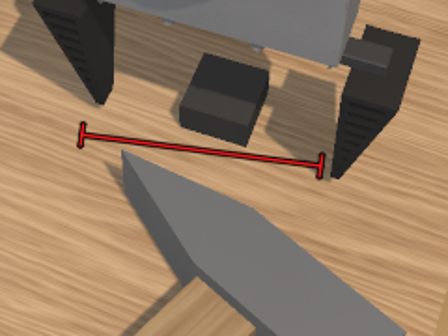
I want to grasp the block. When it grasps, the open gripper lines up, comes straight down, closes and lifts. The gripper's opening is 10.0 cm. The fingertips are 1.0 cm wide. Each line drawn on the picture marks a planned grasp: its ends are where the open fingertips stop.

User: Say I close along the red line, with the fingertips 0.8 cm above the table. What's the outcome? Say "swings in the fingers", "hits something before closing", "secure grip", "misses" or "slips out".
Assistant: misses
